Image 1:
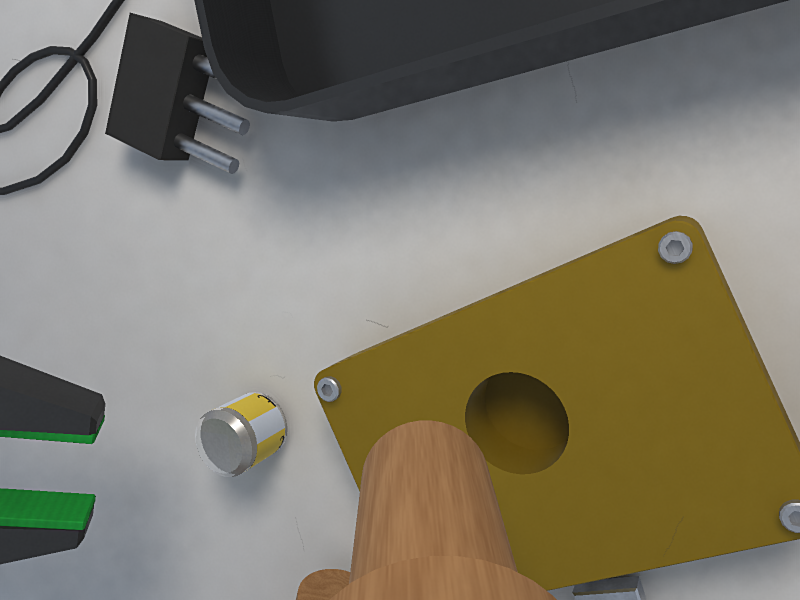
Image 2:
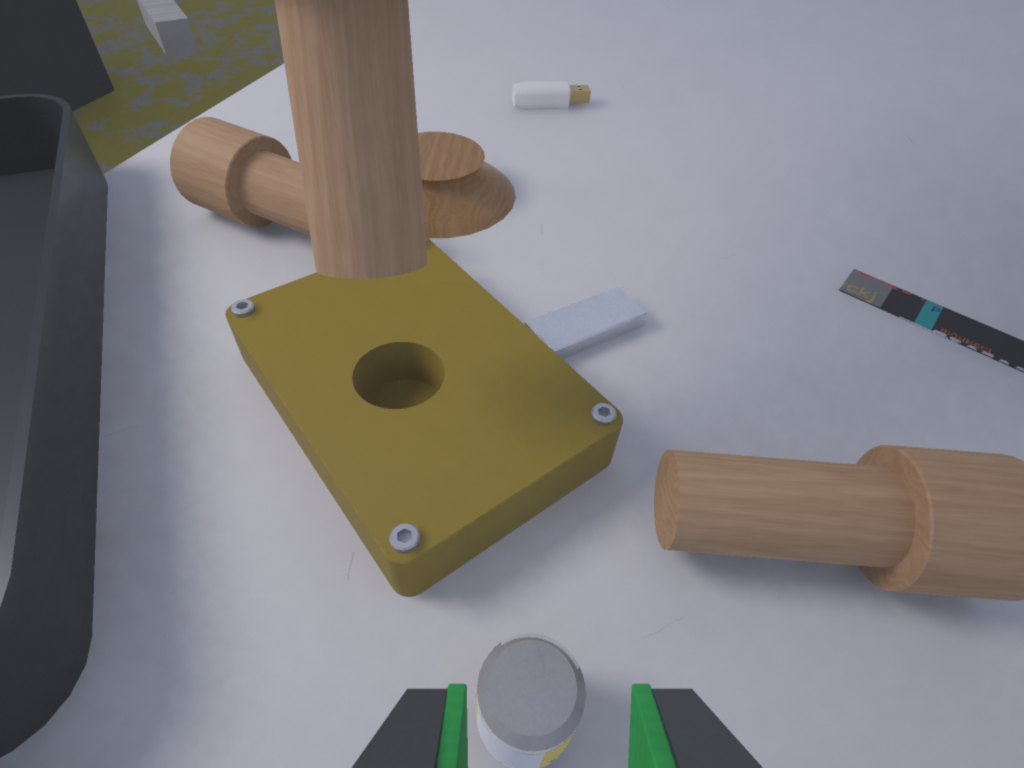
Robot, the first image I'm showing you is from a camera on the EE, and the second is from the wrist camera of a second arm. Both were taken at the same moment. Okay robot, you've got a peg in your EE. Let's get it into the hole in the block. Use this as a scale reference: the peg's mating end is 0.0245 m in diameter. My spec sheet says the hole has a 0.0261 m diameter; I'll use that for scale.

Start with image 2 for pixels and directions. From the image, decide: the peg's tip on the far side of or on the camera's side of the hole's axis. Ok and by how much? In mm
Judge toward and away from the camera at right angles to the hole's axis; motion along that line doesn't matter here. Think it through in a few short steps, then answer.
Image 2: tip at [372, 265], hole at [398, 373]
Image 1: tip at [425, 480], hole at [515, 423]
Let g be the gap along the axis, d the offset away from image 2's camera, and s the offset to the right in image 2
s ≈ -2.6 mm
In image 2 it looks 24.9 mm out along the axis: 0.68 g + 0.73 d + 0.01 s = 24.9
In image 1 it looks 19.4 mm out along the axis: 0.42 g - 0.53 d + 0.74 s = 19.4
Solving: g = 43.1 mm, d = -6.0 mm
Answer: 6.0 mm to the camera's side

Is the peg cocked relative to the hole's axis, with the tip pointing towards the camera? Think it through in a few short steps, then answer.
If it were straight, the peg would be seen about 53° from end-on
It's seen about 77° from end-on
Its rear end leans 77 - 53 = 24° away from the camera, so its tip points towards the camera
Answer: Yes

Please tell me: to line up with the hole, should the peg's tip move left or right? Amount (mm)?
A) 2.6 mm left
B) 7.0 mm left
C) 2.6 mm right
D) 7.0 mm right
C
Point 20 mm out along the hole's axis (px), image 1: [491, 453]
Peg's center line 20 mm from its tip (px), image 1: [429, 536]
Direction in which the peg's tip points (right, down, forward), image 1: [0.00, -0.20, 0.98]
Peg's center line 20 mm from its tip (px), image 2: [361, 170]
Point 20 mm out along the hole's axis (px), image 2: [391, 321]
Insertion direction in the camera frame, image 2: [-0.05, 0.67, 0.74]
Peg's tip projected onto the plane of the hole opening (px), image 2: [391, 391]
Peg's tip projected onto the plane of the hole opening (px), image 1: [490, 410]

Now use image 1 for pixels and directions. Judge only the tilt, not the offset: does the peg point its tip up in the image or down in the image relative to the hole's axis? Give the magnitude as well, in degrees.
1° up

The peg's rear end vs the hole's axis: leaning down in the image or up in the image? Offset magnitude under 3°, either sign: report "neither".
neither
